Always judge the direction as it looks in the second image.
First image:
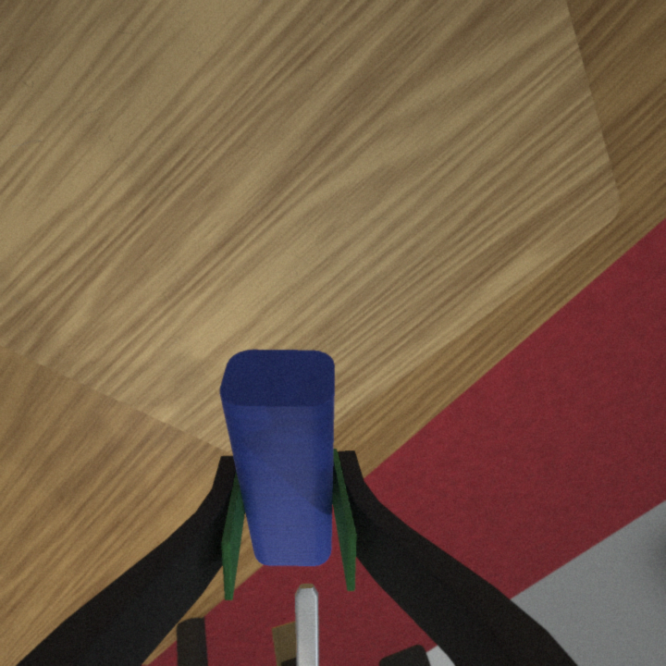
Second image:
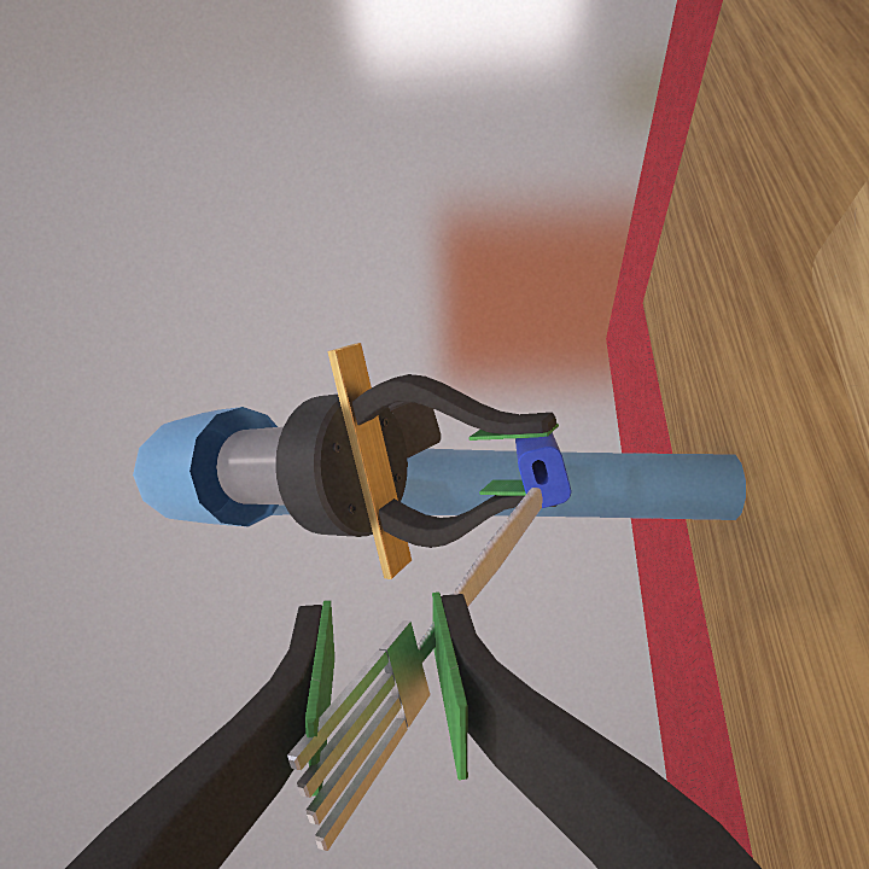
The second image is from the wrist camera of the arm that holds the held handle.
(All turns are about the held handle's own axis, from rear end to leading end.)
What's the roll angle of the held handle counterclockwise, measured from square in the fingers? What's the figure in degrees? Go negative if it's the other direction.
14
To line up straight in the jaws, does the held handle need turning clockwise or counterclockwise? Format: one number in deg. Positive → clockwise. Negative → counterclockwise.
14
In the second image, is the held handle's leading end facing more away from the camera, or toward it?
Away
